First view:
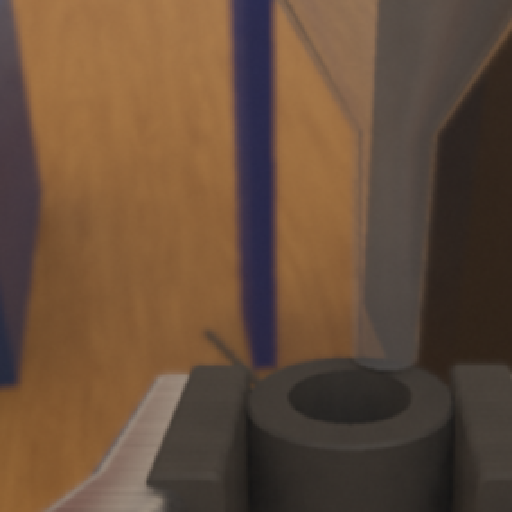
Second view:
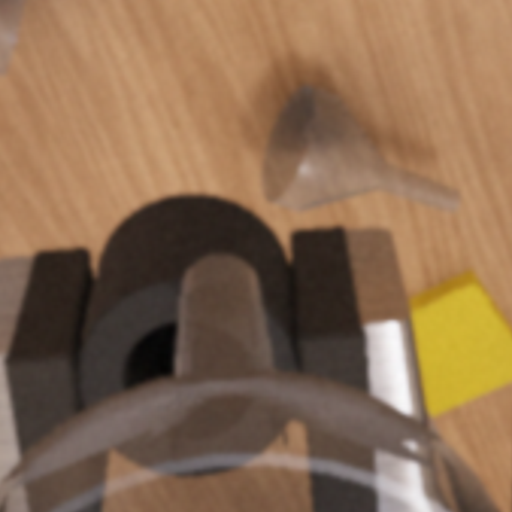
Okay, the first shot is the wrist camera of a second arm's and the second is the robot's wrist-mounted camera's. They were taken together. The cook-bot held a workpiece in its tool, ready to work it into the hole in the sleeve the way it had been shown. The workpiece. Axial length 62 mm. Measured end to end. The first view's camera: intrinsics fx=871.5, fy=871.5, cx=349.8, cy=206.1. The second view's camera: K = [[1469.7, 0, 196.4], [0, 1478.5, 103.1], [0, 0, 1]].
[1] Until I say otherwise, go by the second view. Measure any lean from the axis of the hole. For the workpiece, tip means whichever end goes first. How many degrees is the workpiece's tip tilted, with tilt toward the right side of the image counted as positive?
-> -2°

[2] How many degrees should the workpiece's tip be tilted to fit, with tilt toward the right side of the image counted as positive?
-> 2°

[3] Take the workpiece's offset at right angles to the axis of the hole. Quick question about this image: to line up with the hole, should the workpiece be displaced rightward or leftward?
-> It should be displaced leftward.

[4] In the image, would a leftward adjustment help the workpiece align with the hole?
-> Yes

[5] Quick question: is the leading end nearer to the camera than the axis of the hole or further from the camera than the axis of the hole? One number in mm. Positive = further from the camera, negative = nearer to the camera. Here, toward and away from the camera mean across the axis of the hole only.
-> -11

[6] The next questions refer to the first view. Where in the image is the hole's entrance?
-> [350, 395]

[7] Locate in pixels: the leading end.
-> [384, 357]

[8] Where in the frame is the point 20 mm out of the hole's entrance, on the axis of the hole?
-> [350, 224]

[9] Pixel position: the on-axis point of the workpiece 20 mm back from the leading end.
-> [391, 201]

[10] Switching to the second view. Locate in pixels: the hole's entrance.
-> [188, 381]

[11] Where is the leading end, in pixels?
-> [220, 289]

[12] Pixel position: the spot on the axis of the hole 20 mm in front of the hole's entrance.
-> [182, 490]

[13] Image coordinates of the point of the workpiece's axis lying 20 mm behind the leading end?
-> [225, 388]

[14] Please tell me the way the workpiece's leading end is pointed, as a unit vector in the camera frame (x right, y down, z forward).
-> [-0.01, -0.32, 0.95]

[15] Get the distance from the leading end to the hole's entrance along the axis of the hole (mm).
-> 0

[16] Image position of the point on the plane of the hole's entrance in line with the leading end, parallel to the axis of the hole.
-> [220, 288]

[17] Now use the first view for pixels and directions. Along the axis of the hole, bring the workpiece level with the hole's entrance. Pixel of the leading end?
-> [384, 359]

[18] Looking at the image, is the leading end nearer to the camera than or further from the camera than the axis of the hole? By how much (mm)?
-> 10 mm further

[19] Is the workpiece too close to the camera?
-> No.
